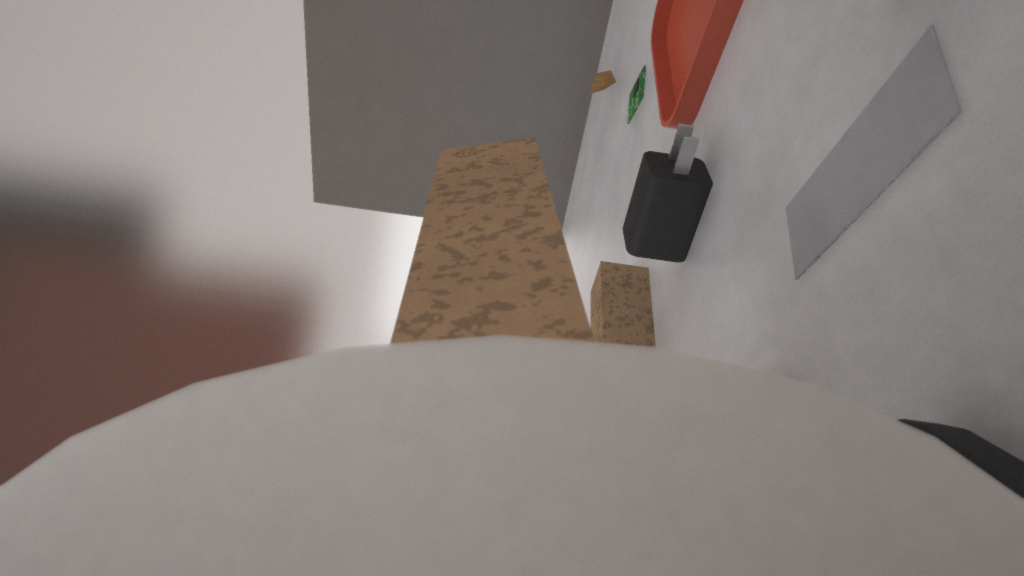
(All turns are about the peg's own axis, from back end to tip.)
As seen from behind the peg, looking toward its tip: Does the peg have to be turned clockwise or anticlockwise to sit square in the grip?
Clockwise
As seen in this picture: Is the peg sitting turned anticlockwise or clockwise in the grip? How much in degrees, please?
Anticlockwise, 7°
